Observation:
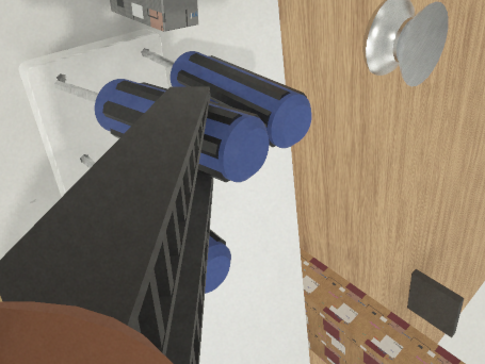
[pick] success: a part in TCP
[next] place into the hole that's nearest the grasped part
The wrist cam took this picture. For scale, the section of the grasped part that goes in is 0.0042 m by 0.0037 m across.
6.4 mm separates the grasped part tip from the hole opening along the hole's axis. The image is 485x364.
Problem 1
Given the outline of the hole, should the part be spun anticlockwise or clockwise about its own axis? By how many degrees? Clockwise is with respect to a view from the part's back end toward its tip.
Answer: Can't tell exactly from this view: somewhere between 6° clockwise and 23° anticlockwise. A closer look or another angle would help.
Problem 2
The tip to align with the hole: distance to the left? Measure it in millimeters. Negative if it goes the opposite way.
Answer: -4.1
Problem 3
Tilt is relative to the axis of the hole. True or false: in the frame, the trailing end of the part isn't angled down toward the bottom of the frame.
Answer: True
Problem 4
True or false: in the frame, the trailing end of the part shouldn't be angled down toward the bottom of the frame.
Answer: False
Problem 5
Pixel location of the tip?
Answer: [58, 84]
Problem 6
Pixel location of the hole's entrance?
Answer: [61, 78]
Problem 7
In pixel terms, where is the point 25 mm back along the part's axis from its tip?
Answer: [90, 95]
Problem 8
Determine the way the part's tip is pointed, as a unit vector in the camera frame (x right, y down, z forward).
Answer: [-0.79, -0.25, 0.56]
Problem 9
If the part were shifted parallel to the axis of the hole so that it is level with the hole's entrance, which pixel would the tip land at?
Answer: [52, 80]
